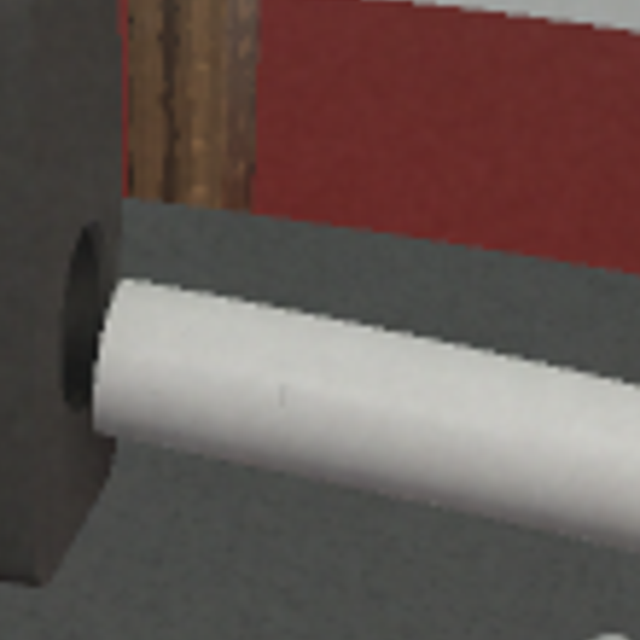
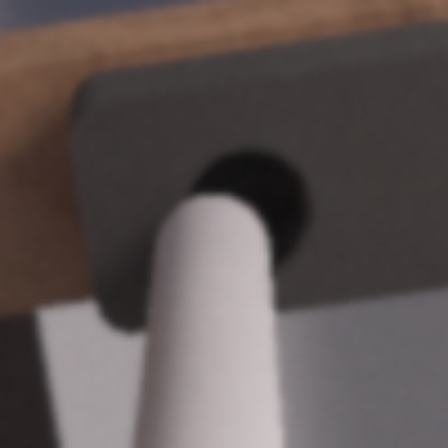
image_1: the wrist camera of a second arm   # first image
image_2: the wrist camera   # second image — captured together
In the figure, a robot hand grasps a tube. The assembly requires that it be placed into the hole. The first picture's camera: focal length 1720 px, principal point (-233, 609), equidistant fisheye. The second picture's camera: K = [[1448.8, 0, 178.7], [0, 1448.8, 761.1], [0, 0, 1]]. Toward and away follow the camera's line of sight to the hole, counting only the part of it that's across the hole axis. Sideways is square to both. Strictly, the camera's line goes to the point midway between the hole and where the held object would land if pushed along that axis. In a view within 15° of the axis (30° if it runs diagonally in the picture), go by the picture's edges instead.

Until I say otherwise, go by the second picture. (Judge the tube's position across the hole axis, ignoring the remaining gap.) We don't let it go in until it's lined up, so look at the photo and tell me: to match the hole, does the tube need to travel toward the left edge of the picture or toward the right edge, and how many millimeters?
Toward the right edge, 7 mm

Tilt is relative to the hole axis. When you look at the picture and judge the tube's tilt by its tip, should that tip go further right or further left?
The tip should go further left.

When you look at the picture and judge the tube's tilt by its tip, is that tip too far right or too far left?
The tip is too far right.

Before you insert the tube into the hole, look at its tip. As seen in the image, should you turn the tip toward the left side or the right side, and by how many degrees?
The left side, 5 degrees

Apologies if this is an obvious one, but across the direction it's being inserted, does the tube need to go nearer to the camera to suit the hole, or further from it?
nearer
